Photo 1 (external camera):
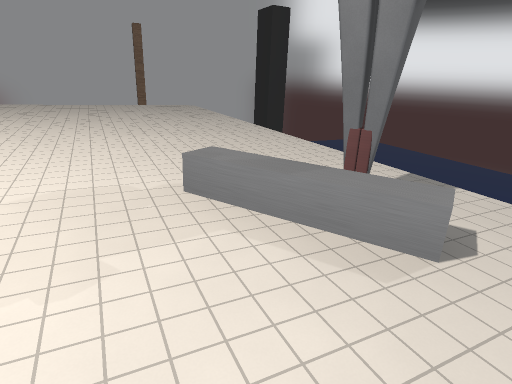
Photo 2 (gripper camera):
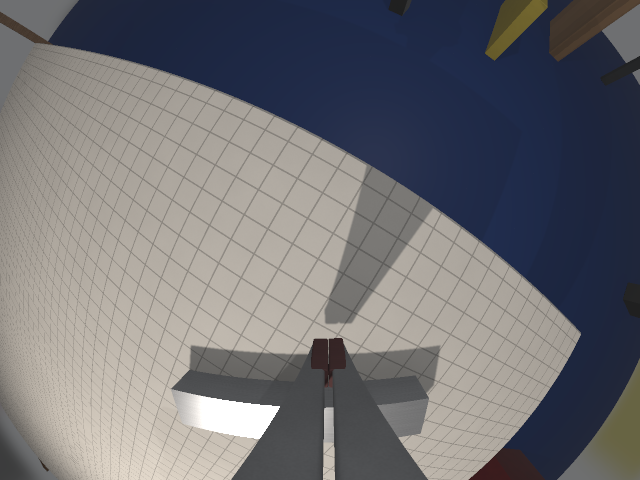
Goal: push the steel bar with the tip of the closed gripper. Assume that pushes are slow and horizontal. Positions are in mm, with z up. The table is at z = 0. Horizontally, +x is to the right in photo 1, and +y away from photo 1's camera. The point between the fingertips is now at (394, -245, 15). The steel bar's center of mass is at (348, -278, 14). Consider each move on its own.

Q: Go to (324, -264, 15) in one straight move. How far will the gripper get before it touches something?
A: About 43 mm

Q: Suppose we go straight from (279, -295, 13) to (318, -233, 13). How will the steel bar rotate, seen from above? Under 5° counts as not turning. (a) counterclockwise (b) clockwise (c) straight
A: b

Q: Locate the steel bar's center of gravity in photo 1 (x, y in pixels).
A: (298, 190)

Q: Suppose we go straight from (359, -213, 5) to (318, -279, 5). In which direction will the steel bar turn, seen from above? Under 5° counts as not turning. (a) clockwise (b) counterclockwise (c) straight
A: b

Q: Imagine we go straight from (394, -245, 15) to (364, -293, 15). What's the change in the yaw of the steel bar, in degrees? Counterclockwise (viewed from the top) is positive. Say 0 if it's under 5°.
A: -16

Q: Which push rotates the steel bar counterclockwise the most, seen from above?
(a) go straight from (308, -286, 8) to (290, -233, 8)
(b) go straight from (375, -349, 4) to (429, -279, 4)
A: (b)

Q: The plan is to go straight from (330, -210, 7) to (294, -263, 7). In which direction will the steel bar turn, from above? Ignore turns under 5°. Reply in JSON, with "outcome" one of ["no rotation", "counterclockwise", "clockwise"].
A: {"outcome": "counterclockwise"}

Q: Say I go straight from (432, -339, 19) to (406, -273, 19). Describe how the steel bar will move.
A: It slides, and turns counterclockwise by about 20° (seen from above).

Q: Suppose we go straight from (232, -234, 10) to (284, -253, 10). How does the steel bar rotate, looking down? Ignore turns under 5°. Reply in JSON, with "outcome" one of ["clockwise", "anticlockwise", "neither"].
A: {"outcome": "neither"}

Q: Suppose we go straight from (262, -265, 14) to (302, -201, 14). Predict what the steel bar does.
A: It slides, and turns clockwise by about 30° (seen from above).

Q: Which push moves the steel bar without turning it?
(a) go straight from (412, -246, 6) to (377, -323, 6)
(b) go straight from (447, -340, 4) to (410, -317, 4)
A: (b)

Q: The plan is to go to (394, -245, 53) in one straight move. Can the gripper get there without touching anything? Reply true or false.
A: true
